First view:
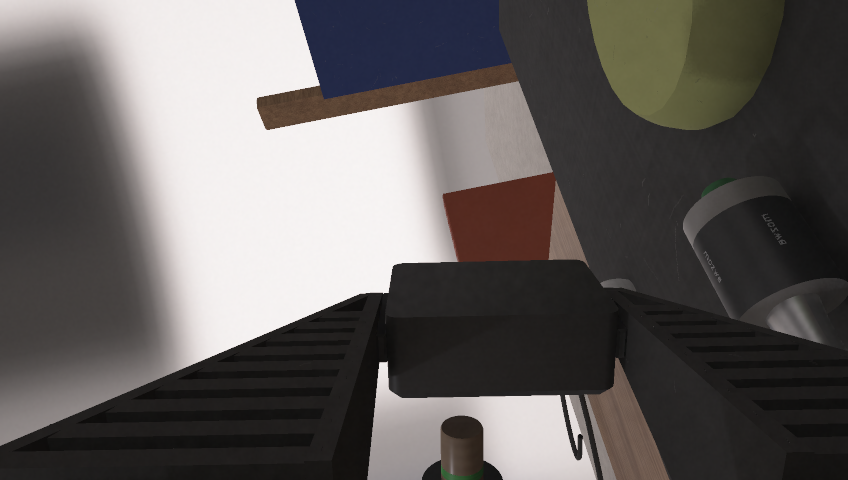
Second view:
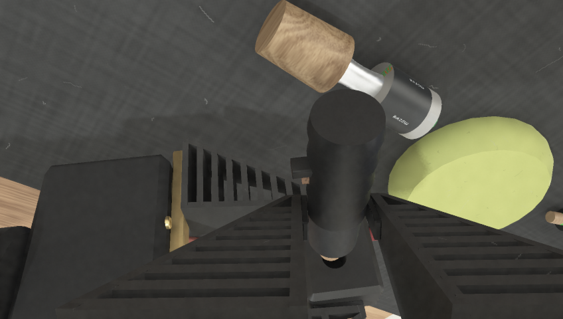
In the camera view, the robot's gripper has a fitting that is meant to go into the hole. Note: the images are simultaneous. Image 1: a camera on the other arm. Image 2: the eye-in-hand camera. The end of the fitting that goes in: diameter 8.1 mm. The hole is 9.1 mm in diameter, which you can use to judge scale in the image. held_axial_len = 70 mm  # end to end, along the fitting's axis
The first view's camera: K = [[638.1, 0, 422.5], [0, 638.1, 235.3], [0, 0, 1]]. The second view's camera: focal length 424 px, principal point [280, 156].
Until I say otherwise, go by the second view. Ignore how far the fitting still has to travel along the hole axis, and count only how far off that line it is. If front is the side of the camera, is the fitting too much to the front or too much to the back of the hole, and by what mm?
Too much to the front, 2 mm.

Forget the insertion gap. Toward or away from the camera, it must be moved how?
Away from the camera

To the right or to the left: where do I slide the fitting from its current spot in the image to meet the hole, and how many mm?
To the right, 2 mm
